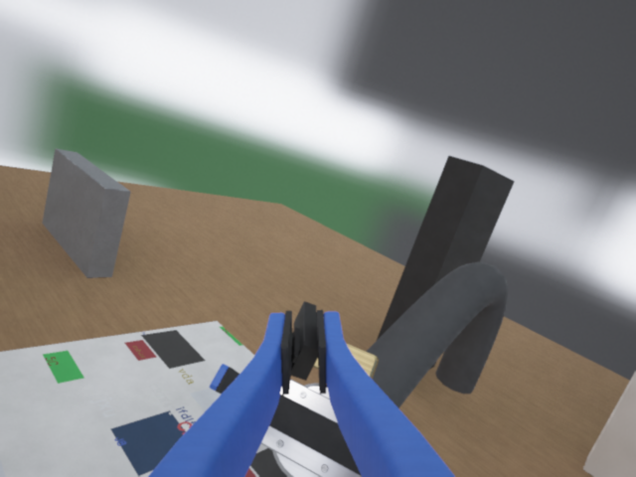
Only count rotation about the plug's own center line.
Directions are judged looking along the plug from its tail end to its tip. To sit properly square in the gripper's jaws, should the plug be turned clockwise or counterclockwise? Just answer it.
counterclockwise
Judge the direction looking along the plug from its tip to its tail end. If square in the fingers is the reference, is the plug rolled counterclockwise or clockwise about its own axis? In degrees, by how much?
24 degrees counterclockwise
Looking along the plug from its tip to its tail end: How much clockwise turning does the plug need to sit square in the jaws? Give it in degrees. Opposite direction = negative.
24
